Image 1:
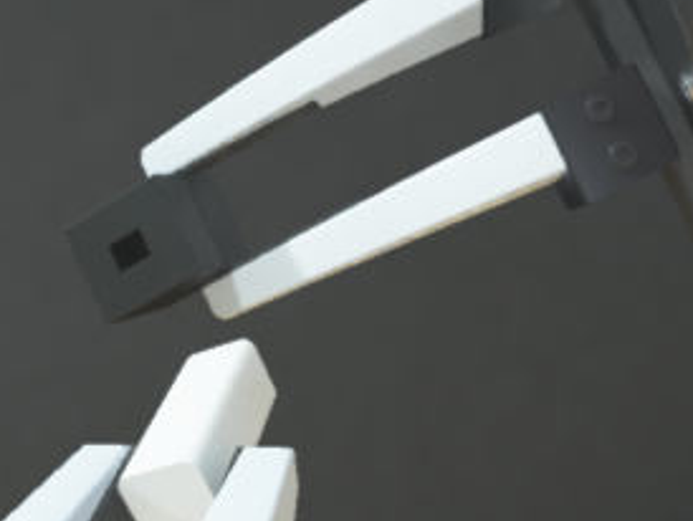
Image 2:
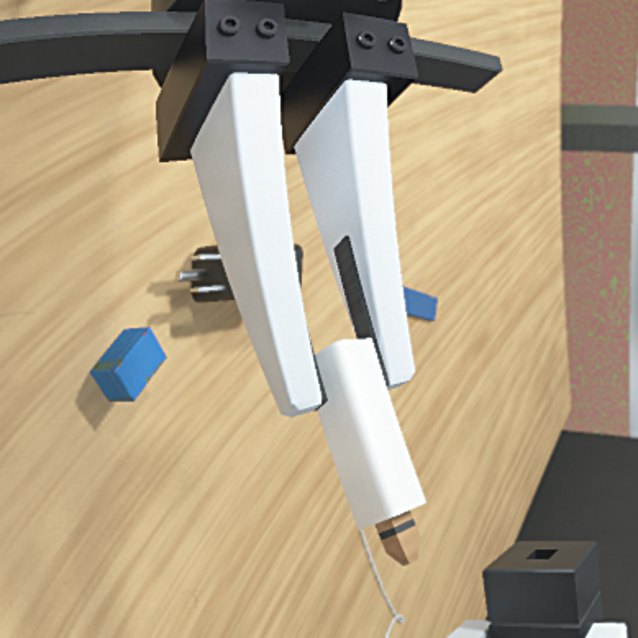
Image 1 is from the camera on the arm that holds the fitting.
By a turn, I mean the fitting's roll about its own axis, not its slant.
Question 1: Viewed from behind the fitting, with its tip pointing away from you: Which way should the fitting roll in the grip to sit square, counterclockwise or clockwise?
Clockwise

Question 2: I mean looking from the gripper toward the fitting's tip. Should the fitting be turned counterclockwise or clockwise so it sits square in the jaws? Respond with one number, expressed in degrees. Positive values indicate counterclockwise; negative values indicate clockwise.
-18
